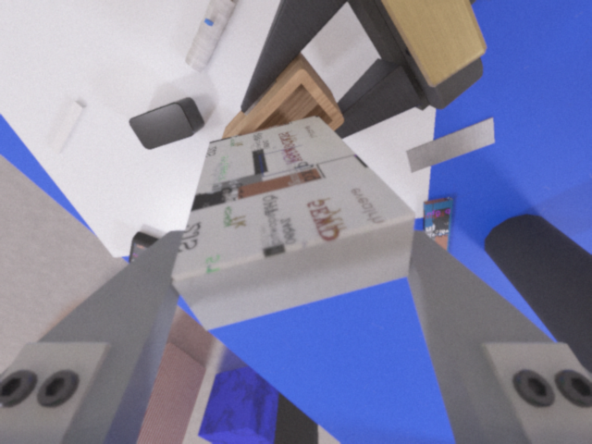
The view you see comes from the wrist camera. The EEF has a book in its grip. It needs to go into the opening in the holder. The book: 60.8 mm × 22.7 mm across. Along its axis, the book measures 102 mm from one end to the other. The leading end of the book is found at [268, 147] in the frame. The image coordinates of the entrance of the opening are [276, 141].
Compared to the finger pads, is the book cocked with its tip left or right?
left
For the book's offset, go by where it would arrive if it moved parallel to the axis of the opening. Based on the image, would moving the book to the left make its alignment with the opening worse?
Yes
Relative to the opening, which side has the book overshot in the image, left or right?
Left
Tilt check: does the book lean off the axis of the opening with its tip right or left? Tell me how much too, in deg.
7° left
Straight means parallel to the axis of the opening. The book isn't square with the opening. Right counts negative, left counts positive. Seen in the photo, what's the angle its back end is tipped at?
-7°
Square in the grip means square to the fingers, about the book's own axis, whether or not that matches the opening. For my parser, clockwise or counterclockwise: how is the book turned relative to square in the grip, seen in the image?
counterclockwise
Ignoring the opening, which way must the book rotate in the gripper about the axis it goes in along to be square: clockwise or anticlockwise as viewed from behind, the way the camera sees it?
clockwise
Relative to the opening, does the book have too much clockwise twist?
Yes.
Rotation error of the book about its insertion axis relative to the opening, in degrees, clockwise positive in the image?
+33
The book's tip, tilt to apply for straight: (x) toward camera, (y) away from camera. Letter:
x
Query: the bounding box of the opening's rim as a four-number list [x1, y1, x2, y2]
[224, 83, 332, 186]
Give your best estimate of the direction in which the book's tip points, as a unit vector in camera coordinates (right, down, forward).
[-0.18, -0.57, 0.80]
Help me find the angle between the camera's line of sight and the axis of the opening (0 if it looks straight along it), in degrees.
27
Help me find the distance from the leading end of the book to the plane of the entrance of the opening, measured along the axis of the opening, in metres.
0.0068
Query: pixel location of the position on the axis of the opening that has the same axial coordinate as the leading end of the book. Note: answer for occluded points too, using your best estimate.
[275, 147]
